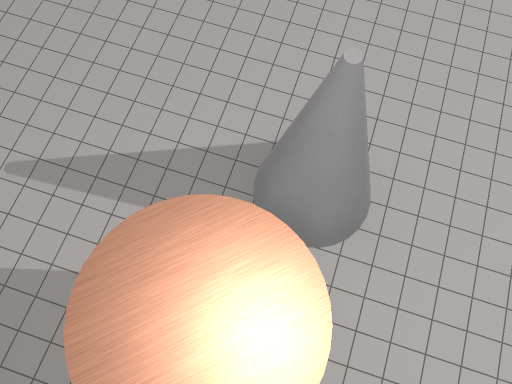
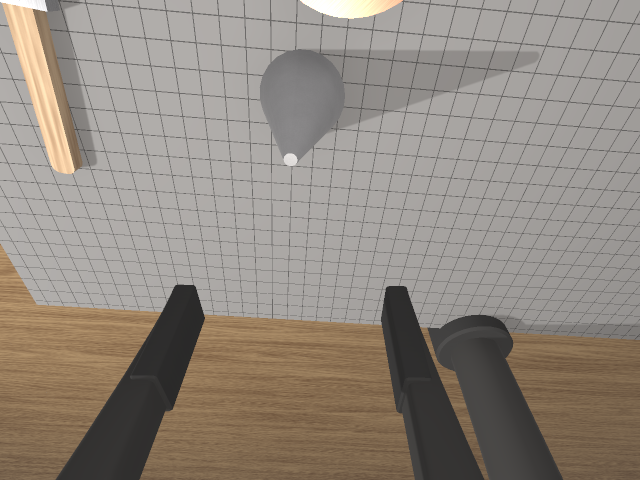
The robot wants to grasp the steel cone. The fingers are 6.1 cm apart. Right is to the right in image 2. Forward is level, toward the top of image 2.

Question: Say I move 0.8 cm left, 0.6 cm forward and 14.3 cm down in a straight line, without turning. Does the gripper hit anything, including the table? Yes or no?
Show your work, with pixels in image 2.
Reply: Path of the gripper's tip: [291, 302] to [295, 135]
Height above the table: 19.3 cm to 4.9 cm
Nothing is in the way.
Answer: No
